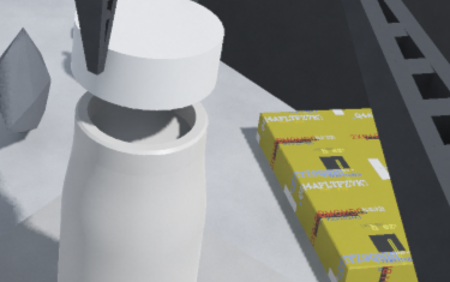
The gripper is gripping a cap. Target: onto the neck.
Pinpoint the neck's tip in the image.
(141, 111)
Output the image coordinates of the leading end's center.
(143, 69)
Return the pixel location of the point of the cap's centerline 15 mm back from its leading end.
(148, 32)
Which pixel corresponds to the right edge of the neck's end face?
(205, 117)
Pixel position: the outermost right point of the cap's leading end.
(216, 78)
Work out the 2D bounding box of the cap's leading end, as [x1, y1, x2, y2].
[71, 35, 216, 110]
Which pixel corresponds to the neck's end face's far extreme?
(144, 77)
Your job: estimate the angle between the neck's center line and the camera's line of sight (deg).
56°
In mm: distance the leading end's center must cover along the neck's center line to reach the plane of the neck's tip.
12 mm
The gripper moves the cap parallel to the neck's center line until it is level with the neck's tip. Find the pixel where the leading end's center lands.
(141, 98)
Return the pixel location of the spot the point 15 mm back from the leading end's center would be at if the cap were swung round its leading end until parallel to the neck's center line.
(146, 32)
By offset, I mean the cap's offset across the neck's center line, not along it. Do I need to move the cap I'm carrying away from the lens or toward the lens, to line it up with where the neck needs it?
I need to move it toward the lens.
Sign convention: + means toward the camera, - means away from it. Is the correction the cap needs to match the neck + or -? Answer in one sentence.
The correction is +.
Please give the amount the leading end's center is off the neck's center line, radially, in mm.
8 mm
